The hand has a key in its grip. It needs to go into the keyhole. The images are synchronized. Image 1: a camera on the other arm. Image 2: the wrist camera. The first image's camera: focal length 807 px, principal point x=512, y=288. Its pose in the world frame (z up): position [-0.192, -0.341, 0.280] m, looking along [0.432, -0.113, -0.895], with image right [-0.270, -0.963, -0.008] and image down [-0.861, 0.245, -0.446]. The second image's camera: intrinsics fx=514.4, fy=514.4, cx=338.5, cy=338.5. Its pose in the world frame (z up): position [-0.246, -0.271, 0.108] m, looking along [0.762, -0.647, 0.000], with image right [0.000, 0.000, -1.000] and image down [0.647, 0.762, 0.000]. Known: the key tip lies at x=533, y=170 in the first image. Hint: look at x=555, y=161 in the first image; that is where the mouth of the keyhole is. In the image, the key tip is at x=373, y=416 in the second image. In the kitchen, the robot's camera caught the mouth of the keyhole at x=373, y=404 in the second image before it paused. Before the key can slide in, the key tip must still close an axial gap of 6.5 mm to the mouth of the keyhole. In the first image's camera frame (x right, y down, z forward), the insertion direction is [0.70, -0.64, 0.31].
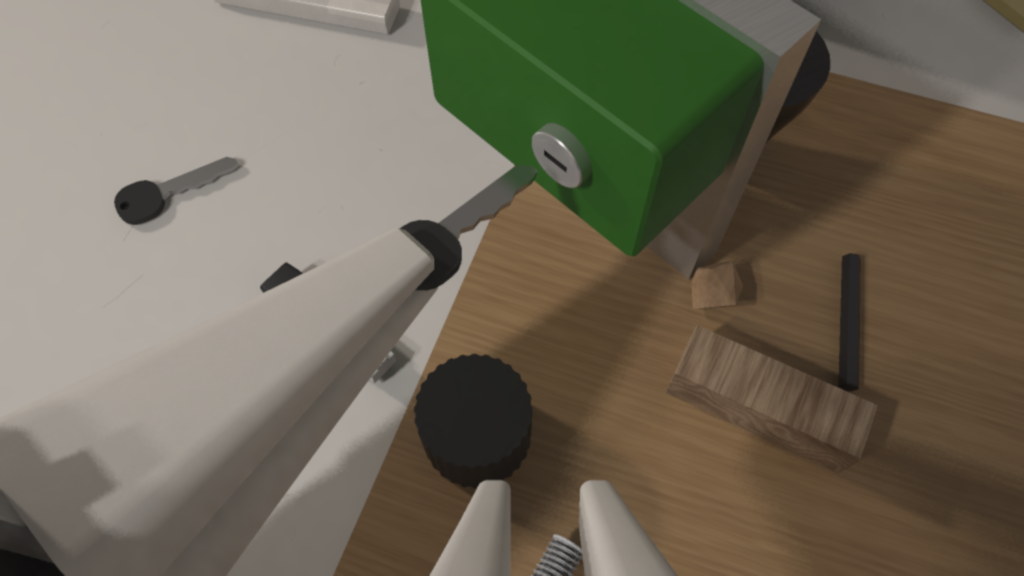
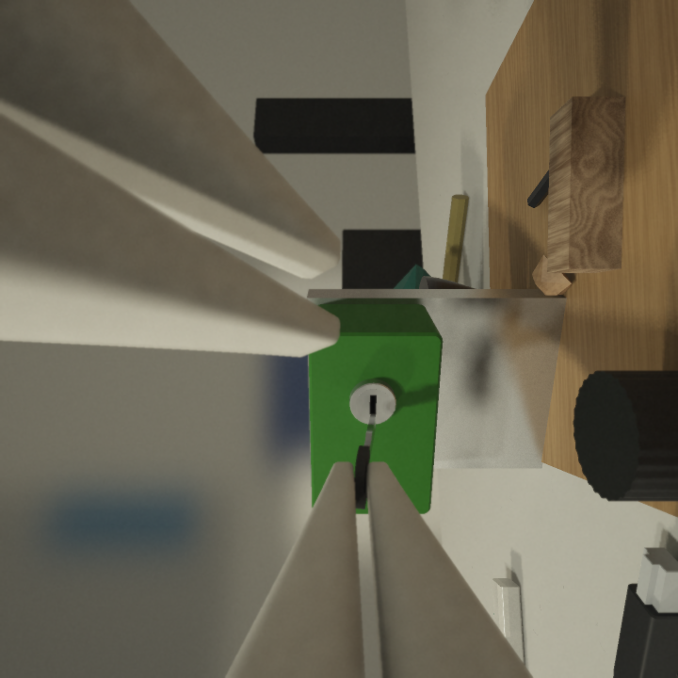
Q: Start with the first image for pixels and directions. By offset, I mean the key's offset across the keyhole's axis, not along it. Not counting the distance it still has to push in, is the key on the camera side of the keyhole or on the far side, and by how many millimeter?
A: On the far side, 0.8 mm.
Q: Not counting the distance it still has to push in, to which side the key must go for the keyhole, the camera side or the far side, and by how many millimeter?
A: To the camera side, 0.8 mm.
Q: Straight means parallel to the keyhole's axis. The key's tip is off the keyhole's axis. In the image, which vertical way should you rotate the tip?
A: Up
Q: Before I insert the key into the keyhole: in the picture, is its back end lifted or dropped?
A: Lifted
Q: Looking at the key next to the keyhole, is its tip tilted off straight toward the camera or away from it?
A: Its tip is tilted off away from the camera.
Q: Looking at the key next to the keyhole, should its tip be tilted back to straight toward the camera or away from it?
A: Its tip should be tilted back toward the camera.
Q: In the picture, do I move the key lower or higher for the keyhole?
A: Move it lower in the picture.
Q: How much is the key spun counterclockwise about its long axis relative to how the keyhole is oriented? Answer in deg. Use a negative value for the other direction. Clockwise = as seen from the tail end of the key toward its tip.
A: 0
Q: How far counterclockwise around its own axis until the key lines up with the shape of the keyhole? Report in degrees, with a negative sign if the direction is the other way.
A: 0
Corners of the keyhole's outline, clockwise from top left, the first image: x=544, y=149, x=567, y=167, x=566, y=173, x=543, y=155
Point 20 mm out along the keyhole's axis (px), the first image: x=504, y=204
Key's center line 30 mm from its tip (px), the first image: x=456, y=229
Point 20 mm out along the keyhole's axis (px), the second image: x=376, y=429
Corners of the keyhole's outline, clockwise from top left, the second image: x=369, y=394, x=376, y=394, x=376, y=414, x=369, y=414
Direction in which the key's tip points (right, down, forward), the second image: [0.15, -0.32, 0.93]
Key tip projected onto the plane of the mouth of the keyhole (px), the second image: x=372, y=409
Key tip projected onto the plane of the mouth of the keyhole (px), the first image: x=549, y=156
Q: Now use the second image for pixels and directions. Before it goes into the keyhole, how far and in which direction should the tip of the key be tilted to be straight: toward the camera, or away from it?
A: 2° toward the camera
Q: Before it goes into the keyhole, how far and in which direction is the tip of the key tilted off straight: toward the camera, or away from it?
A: 2° away from the camera
